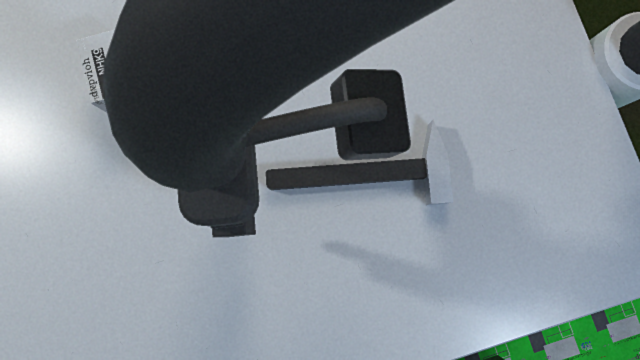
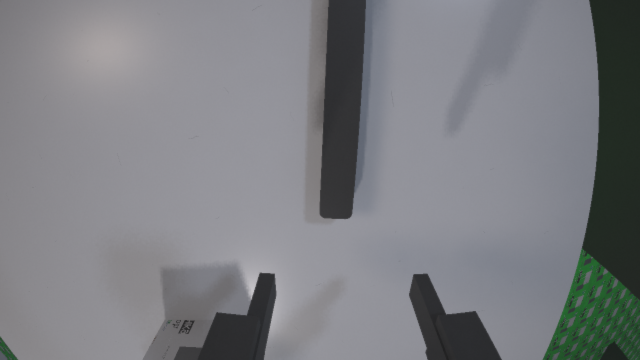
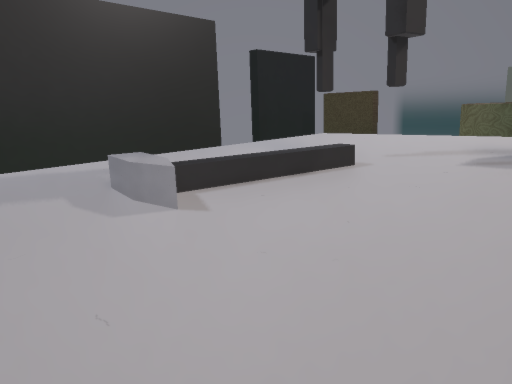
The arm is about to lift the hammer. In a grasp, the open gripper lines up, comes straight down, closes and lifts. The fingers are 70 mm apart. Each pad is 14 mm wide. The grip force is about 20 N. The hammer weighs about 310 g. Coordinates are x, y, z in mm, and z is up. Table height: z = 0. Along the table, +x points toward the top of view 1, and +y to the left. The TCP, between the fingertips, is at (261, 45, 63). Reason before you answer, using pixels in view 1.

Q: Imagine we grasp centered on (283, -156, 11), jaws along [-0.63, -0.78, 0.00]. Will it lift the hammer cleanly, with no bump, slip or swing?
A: Open fingertips: (416, 144) and (468, 185)
Their height above the table: 11 mm
Way in: clear.
The fingers overlap it by 12 mm from their tips.
Width at the pads: 34 mm
Once gripped, the pads press on it about 10° from head-on.
Weight: about 310 g
Center of mass: (425, 170), 16 mm horizontally from the middle of where it's gripped
The pads can hold that.
Answer: Yes
